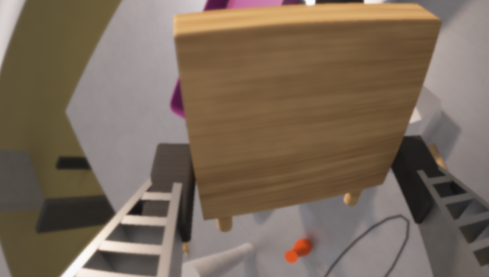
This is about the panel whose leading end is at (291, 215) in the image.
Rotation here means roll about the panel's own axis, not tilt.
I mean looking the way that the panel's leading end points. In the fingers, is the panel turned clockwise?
no
